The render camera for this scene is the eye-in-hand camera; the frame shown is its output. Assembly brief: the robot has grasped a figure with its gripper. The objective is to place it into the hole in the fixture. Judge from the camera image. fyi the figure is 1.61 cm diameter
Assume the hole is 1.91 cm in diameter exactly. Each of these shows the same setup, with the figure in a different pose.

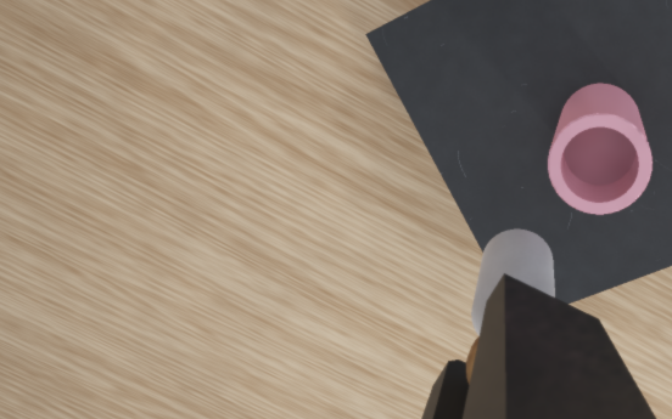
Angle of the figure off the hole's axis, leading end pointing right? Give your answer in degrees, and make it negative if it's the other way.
-5
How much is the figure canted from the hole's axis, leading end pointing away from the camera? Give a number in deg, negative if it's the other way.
+2
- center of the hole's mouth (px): [599, 165]

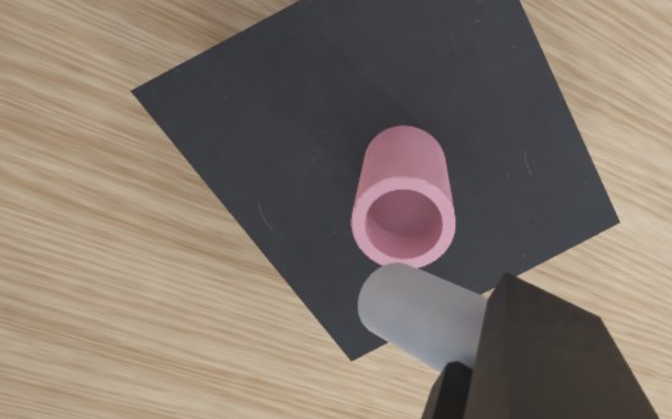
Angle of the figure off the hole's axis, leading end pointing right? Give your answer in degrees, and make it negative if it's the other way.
-32
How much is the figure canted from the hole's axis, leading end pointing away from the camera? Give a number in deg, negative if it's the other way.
+12
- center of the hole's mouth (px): [404, 225]

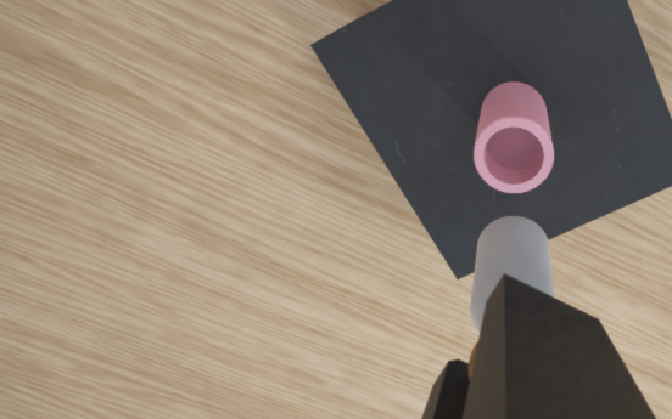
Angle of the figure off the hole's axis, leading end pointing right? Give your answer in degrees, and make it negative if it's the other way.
0
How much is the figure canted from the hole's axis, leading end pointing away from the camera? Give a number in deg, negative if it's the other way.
0
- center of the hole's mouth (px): [513, 156]

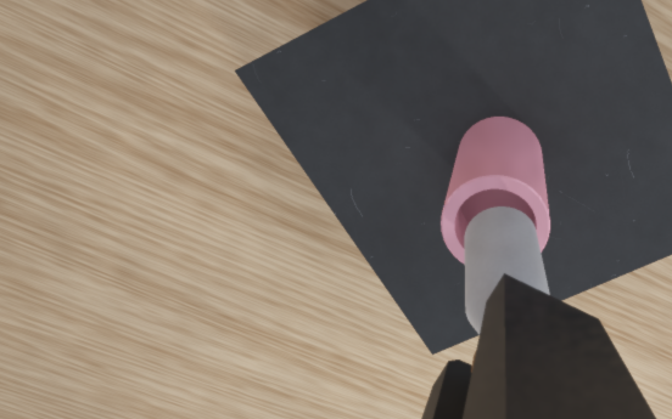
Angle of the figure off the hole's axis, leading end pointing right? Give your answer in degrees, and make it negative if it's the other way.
-5
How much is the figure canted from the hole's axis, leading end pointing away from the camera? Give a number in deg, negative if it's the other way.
-4
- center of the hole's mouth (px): [495, 226]

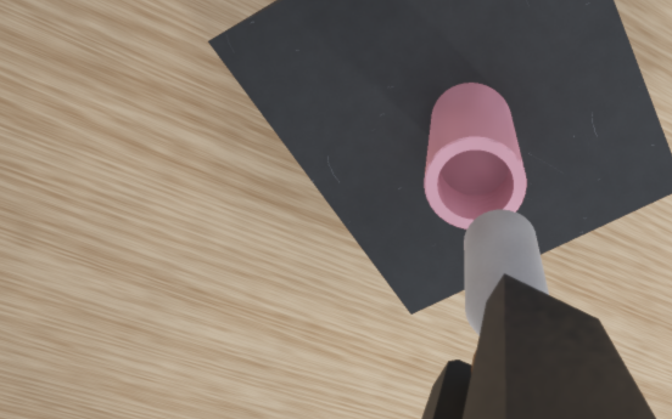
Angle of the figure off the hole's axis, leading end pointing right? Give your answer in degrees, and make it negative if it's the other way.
0
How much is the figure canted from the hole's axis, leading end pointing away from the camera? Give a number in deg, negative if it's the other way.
0
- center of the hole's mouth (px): [475, 185]

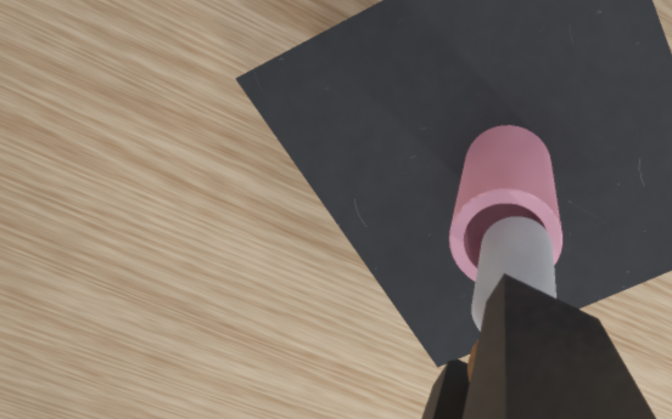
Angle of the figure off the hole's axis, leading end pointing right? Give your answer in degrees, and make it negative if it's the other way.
+1
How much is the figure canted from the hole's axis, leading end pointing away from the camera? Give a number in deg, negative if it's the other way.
0
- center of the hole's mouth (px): [506, 242]

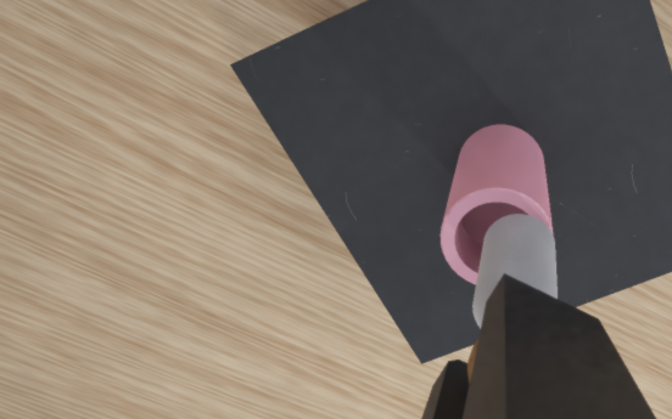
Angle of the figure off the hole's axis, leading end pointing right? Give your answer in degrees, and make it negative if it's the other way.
+2
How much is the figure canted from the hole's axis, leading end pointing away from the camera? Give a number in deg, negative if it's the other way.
-1
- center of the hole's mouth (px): [497, 241]

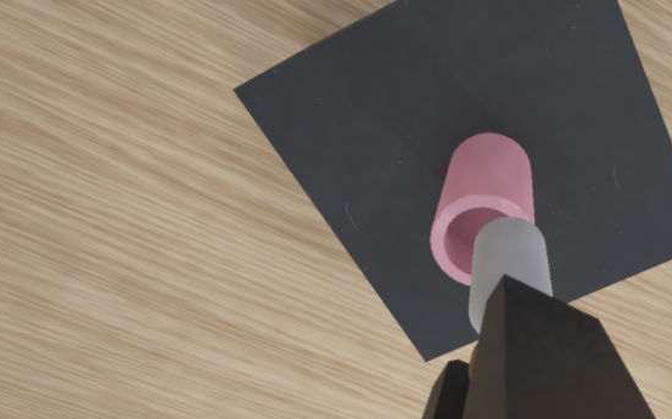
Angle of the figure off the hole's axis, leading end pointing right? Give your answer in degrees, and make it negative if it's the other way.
-1
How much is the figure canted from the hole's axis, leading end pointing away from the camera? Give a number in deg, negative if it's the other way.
0
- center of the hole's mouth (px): [483, 243]
